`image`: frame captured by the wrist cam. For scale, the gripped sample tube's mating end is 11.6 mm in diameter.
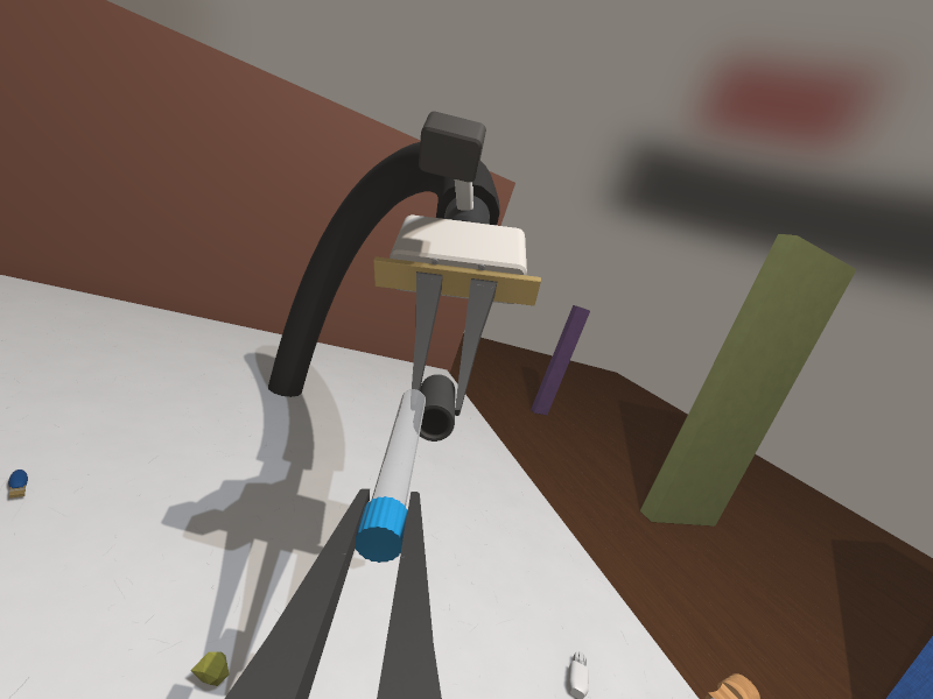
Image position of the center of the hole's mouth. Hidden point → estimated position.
[433, 423]
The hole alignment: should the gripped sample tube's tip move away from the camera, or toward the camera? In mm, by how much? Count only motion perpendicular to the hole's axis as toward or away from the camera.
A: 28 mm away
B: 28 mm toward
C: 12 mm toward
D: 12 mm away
D
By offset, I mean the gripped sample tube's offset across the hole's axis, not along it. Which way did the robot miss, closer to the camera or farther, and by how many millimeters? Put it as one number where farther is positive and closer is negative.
-12 mm
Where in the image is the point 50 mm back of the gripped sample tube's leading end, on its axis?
[397, 466]
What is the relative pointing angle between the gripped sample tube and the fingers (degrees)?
11.3 deg
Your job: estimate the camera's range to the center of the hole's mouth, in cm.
21.1 cm
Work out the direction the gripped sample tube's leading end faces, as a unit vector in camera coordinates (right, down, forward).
[0.01, -0.40, 0.92]
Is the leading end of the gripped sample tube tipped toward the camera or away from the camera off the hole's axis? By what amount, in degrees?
toward, 5.6 deg
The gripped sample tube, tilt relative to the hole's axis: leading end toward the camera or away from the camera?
toward
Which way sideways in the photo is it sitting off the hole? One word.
left
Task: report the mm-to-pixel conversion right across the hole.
2.0
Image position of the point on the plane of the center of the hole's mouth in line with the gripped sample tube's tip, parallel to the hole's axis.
[414, 398]
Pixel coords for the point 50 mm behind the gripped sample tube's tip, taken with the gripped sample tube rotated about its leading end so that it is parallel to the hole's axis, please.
[400, 455]
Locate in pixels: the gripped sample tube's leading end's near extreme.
[415, 389]
